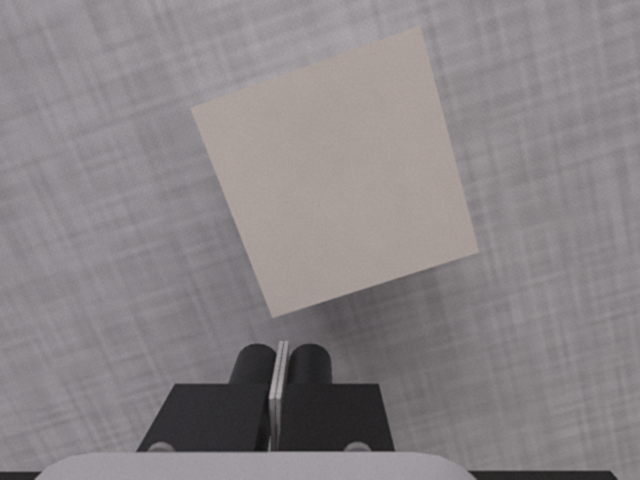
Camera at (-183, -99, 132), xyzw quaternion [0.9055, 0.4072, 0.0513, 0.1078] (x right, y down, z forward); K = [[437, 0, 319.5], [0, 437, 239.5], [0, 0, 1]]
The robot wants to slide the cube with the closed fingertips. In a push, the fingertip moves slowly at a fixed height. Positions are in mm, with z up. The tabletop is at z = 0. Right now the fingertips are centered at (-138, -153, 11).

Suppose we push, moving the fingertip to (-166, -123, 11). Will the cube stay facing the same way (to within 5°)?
No
